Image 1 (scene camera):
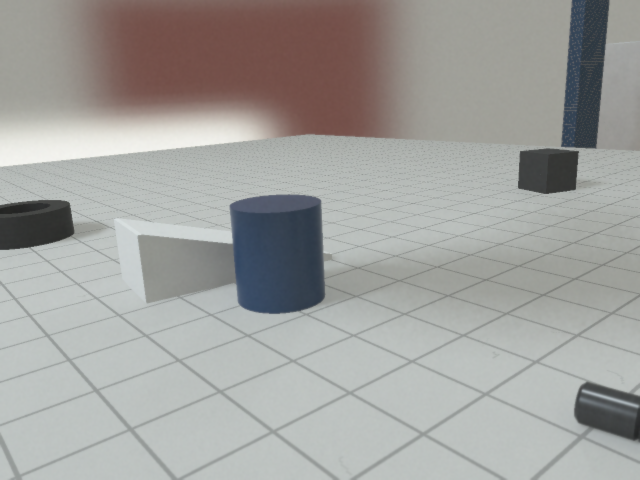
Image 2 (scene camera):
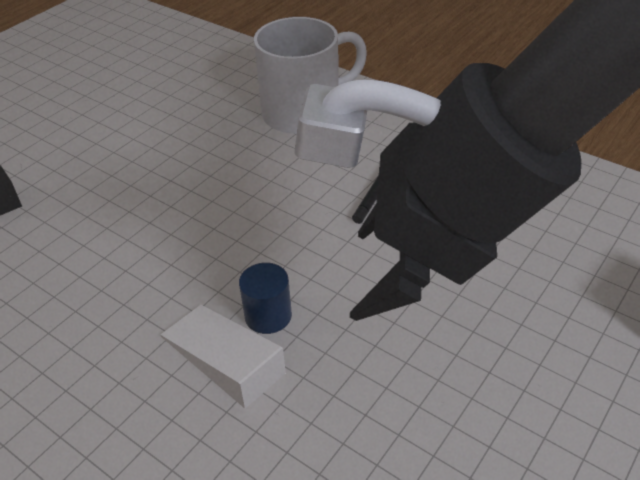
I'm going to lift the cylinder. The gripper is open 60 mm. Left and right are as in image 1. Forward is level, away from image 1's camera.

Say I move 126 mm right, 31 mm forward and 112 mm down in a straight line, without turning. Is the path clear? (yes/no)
no
